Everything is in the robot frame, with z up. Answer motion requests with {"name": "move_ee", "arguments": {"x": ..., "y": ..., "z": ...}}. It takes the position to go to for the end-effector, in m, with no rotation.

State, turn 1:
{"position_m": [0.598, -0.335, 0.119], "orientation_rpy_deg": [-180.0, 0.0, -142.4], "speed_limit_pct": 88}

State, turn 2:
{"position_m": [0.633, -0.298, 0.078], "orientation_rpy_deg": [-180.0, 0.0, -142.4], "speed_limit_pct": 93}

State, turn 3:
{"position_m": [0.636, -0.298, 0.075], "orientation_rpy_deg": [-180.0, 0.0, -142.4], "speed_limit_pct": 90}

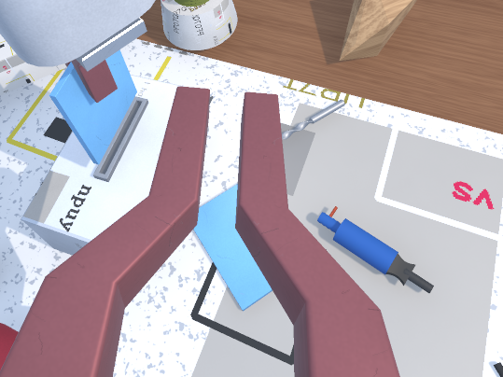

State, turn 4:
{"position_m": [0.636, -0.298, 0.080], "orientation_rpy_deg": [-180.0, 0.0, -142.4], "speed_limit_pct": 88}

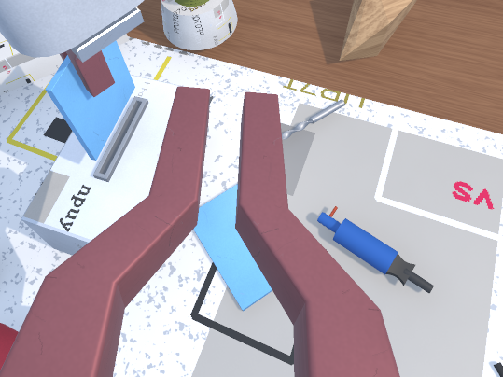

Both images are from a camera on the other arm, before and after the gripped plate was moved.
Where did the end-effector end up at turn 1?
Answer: [0.598, -0.335, 0.119]
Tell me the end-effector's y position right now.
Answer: -0.298
